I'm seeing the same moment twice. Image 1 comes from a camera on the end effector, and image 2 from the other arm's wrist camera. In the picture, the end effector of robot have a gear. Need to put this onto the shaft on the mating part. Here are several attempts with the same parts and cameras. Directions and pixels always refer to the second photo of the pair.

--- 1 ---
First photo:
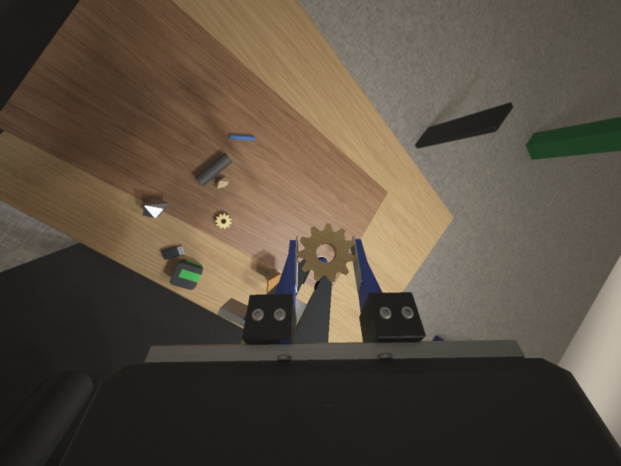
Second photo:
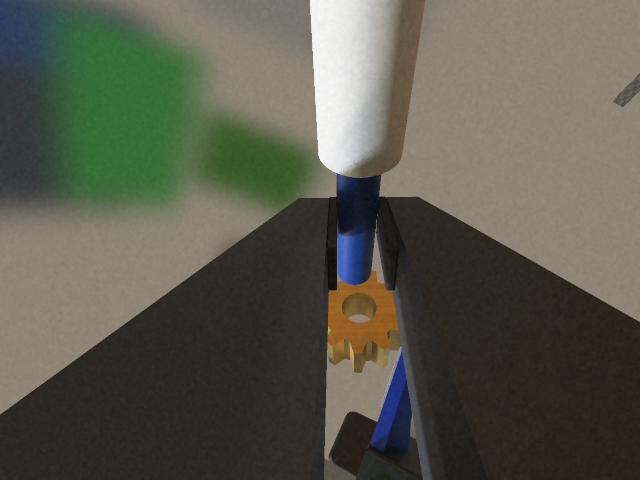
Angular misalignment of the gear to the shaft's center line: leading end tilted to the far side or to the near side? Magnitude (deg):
Far side, 0.7°
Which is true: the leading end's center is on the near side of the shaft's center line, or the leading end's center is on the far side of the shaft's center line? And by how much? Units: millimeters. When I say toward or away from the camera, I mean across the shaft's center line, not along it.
Far side, 5 mm

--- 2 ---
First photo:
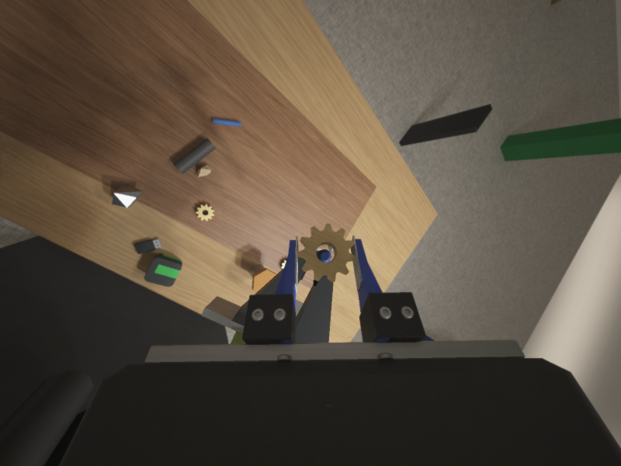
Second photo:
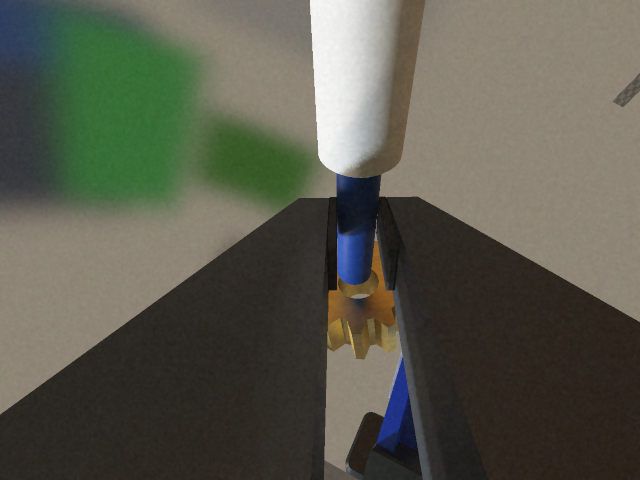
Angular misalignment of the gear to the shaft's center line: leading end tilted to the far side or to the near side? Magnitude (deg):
Far side, 1.2°
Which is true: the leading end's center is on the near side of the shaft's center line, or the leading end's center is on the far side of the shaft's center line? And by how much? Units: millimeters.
Far side, 1 mm
